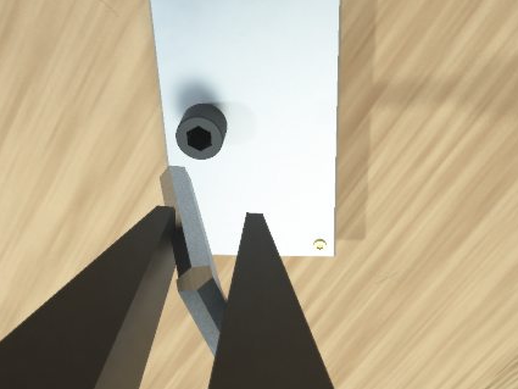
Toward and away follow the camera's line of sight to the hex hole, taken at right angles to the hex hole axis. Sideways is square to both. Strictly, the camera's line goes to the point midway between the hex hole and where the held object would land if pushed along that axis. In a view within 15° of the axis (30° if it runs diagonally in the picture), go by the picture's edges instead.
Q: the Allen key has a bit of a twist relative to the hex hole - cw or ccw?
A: ccw

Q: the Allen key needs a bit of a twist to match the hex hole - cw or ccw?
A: cw

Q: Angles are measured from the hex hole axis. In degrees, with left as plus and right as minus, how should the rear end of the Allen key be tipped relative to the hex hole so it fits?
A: +14°

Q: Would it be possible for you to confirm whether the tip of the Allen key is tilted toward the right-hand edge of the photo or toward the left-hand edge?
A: It is tilted toward the left-hand edge.

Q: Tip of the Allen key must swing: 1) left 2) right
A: 2

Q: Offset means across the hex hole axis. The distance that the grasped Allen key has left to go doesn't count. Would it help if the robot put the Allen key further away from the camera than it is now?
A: Yes

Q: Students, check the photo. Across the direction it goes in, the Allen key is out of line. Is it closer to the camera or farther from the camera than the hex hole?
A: Closer

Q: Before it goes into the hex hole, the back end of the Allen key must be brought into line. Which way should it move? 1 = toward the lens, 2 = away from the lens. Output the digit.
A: 2

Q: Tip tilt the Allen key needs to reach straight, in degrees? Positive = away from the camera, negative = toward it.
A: -8°

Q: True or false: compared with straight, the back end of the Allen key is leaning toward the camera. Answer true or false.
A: true

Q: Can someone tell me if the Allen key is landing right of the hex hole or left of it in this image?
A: It's landing left of it.
